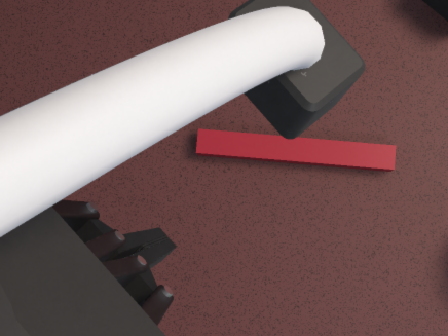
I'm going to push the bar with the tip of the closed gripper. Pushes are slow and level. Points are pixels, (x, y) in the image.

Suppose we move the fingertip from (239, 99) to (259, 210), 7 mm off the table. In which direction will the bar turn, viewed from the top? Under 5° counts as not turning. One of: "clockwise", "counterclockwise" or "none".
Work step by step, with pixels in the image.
In the image, it goes mostly down.
The center of mass is at (295, 150).
The push's line passes left of the center of mass.
Pushing down, left of the center of mass, turns it counterclockwise.
Answer: counterclockwise
